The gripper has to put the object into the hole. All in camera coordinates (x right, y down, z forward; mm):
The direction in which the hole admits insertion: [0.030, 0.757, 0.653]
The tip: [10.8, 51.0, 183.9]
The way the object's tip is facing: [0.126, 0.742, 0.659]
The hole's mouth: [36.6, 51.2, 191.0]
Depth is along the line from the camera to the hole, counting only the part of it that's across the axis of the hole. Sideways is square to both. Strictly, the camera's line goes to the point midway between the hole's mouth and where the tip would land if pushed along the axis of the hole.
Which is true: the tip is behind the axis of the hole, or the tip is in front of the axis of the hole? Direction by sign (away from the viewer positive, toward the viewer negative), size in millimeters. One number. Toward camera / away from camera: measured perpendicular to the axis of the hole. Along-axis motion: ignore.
-9.5

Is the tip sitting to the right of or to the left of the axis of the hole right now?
Left

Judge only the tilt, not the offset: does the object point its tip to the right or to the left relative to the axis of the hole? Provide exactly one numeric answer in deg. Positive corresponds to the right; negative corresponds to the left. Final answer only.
5

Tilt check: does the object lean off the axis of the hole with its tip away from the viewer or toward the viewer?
Away
